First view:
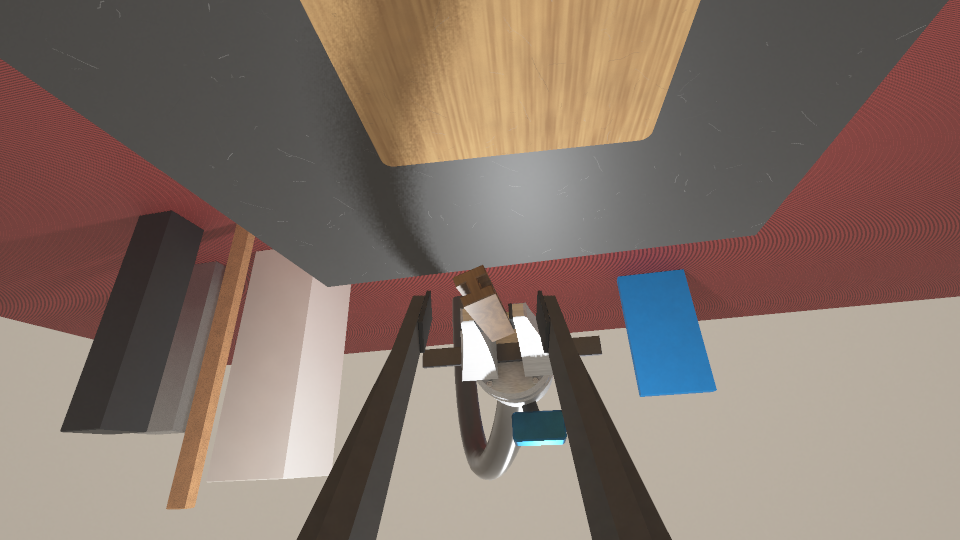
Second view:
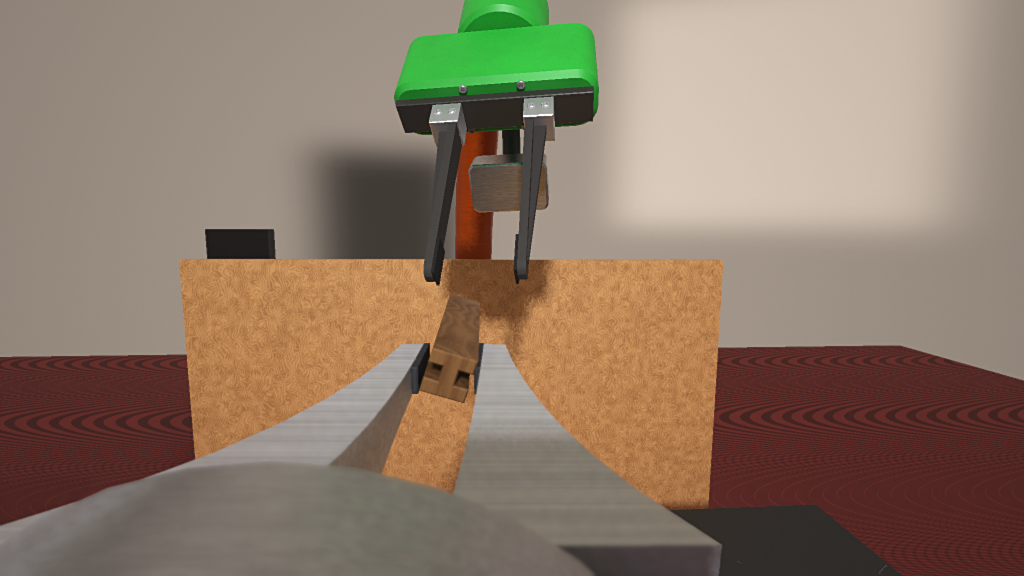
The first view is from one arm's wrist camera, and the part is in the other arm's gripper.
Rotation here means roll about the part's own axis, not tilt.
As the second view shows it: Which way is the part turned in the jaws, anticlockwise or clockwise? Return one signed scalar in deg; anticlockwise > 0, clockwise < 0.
-18
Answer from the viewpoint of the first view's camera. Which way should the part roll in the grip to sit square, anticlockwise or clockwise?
clockwise
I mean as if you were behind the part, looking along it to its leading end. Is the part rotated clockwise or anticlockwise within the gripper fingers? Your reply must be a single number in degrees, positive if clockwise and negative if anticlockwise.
+18
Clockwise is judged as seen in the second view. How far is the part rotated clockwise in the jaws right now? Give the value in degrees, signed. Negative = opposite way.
+18
